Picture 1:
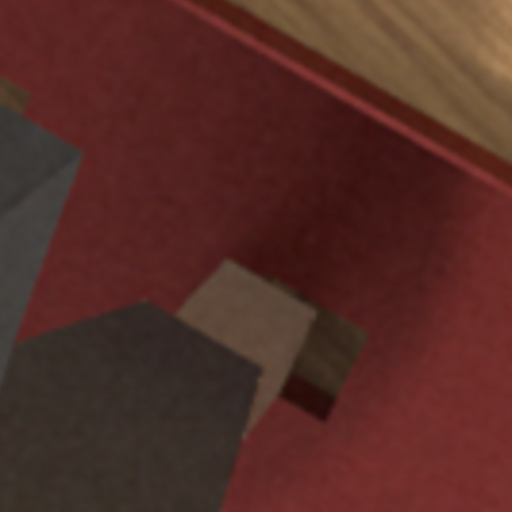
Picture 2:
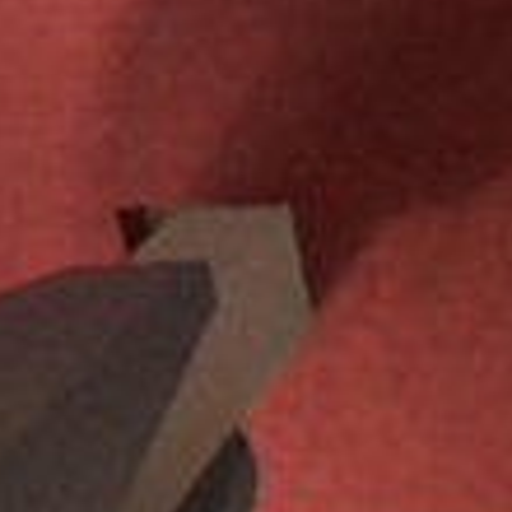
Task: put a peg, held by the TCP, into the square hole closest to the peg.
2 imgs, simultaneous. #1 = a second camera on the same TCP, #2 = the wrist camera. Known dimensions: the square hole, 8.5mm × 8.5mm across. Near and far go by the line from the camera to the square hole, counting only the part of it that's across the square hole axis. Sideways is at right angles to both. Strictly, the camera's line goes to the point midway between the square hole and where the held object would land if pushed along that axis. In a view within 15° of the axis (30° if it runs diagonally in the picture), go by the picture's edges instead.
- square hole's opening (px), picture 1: [296, 350]
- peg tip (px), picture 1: [253, 326]
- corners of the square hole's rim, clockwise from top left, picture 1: [267, 274], [369, 333], [325, 423], [225, 366]
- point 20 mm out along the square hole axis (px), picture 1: [188, 490]
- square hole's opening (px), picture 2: [191, 269]
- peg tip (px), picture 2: [243, 268]
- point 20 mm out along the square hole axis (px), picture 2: [45, 434]
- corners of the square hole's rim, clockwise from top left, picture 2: [114, 207], [240, 199], [268, 331], [145, 336]
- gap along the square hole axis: 0.1 mm
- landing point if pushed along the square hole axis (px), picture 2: [244, 267]
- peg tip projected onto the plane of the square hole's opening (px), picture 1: [253, 325]
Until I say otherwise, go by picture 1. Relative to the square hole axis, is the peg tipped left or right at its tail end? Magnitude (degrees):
0 degrees
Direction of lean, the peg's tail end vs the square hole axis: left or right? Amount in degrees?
0 degrees
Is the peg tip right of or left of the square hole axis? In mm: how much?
left, 3.5 mm
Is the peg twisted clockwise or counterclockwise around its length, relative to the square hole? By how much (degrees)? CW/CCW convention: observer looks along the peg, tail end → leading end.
0 degrees
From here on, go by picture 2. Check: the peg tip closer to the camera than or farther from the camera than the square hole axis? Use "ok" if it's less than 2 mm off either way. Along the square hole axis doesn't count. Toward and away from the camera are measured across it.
closer
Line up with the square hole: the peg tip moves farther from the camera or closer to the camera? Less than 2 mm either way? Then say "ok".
farther
